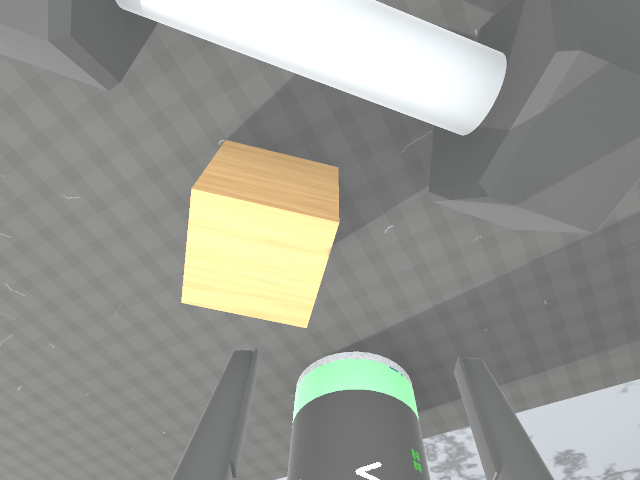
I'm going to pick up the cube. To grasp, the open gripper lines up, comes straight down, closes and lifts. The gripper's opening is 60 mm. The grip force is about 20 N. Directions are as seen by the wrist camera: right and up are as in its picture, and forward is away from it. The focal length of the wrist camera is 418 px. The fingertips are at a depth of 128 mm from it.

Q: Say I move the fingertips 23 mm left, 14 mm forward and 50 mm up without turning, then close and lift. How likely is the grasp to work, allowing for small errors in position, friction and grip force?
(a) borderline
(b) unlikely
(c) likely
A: a

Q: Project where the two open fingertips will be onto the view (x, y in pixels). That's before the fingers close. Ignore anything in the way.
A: [195, 197] and [372, 202]

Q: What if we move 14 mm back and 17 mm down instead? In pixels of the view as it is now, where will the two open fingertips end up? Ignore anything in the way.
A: [251, 434] and [472, 443]

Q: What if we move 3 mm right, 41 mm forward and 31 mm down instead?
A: [281, 404] and [430, 409]

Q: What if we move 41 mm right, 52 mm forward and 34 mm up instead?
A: [371, 243] and [511, 248]
